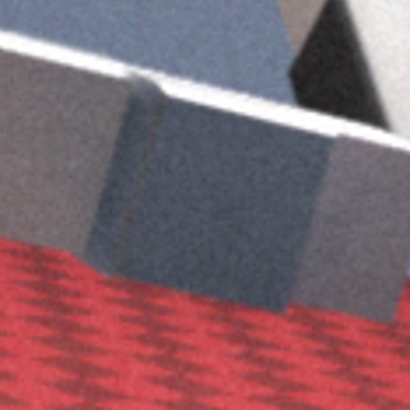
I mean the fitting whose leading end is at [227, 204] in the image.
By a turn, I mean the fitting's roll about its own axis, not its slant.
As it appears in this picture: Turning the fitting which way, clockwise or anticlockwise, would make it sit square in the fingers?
anticlockwise
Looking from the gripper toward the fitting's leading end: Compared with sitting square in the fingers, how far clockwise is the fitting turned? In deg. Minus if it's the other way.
-5
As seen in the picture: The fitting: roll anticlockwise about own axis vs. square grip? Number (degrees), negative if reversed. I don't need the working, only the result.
-5
